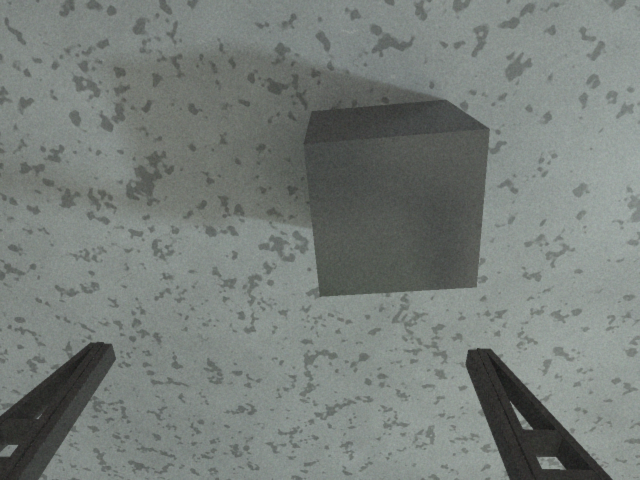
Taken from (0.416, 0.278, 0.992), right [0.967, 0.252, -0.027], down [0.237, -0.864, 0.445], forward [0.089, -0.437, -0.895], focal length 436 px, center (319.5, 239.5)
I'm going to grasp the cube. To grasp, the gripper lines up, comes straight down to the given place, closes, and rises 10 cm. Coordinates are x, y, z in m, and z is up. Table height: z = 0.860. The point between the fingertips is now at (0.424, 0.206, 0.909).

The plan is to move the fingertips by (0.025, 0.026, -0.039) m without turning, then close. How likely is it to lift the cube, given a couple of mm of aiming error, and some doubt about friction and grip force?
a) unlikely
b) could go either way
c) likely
c
